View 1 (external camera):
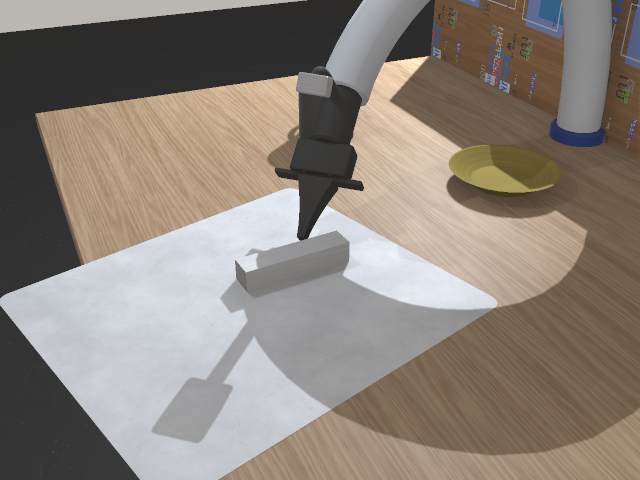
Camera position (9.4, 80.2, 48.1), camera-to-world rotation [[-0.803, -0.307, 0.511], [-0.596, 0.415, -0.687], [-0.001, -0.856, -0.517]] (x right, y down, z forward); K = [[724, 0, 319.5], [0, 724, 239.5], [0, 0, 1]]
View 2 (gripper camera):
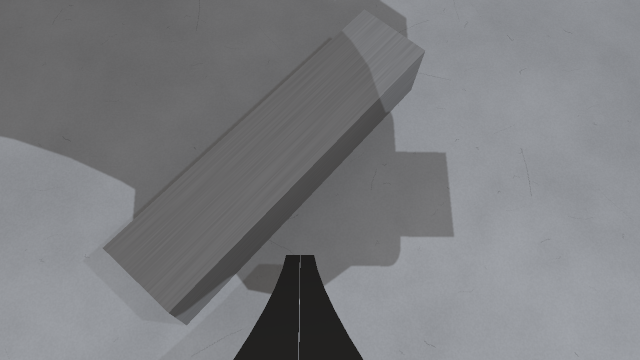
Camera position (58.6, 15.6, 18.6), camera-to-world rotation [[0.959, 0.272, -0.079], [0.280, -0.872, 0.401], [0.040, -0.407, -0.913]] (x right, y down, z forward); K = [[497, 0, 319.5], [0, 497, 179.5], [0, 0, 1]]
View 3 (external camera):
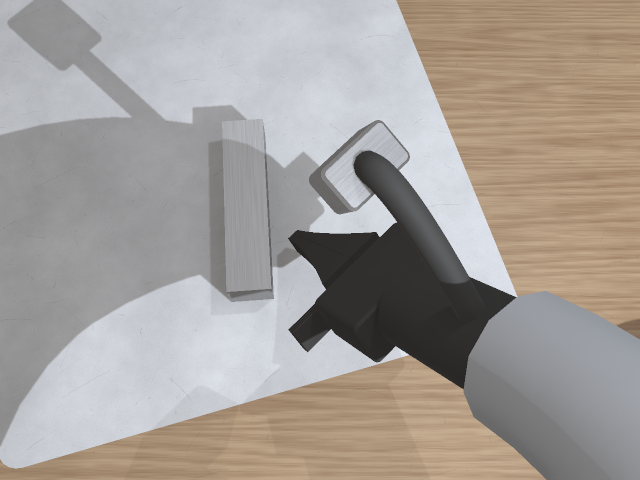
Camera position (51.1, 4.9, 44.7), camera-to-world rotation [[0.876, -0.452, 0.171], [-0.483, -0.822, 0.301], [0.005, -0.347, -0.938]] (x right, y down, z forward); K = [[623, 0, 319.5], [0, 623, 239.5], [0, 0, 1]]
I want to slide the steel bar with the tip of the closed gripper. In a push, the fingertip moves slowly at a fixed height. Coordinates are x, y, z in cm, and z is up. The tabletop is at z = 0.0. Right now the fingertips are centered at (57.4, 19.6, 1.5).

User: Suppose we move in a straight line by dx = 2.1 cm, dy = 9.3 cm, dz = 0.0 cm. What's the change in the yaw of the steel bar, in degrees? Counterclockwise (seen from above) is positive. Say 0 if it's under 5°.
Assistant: 0

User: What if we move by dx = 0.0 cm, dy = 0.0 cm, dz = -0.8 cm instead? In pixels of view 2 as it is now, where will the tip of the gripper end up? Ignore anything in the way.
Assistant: (299, 275)
